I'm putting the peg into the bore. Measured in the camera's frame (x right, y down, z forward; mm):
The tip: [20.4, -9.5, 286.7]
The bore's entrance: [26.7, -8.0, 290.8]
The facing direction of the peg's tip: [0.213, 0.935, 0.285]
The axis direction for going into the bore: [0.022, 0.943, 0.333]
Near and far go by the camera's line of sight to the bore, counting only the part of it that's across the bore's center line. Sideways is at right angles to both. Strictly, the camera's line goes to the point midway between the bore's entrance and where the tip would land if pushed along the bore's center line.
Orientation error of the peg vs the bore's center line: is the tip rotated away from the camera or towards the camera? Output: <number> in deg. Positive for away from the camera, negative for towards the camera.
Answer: -1.6

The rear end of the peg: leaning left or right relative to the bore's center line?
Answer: Left

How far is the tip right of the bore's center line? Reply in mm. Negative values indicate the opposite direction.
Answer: -6.0

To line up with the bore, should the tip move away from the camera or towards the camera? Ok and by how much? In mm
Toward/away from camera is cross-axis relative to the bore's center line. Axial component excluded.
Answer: Away, 3.9 mm
